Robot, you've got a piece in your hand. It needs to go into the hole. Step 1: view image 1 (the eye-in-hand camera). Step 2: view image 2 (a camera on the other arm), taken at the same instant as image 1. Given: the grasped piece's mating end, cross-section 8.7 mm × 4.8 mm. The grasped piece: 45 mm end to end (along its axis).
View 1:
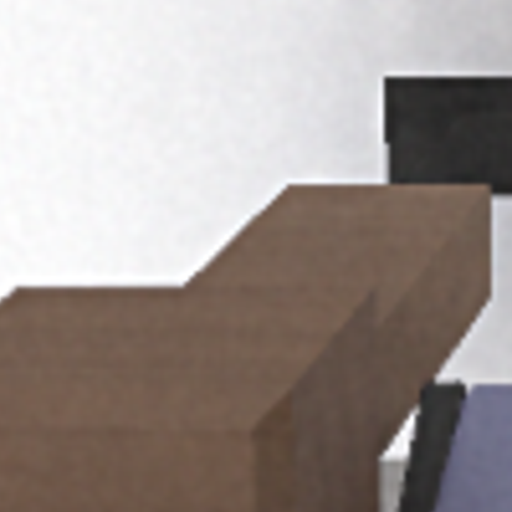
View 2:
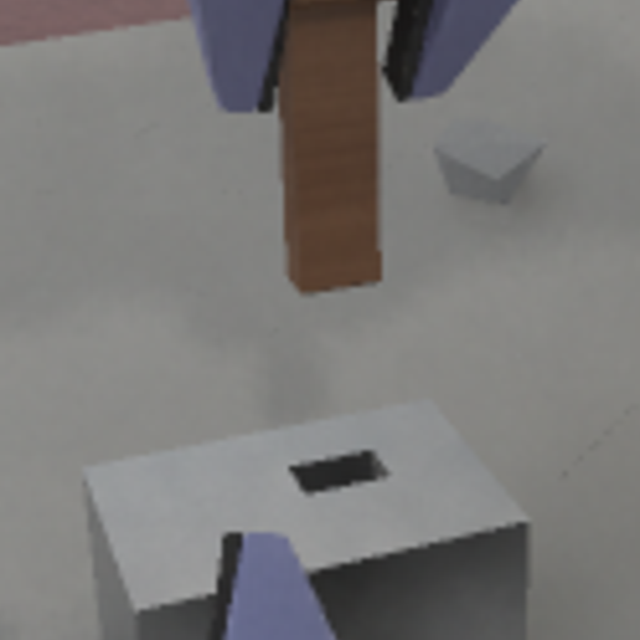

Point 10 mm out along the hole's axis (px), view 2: (337, 392)
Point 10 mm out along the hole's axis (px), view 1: (445, 182)
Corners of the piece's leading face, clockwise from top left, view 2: (292, 280), (362, 268), (375, 283), (303, 295)
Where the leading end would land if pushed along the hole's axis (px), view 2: (339, 469)
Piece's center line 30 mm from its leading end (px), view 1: (214, 446)
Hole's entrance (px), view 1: (484, 137)
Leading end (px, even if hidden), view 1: (392, 237)
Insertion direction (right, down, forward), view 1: [0.05, -0.11, 0.99]
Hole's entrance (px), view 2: (339, 471)
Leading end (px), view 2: (333, 281)
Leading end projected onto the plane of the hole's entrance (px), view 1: (487, 127)
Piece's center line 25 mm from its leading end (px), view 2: (327, 49)
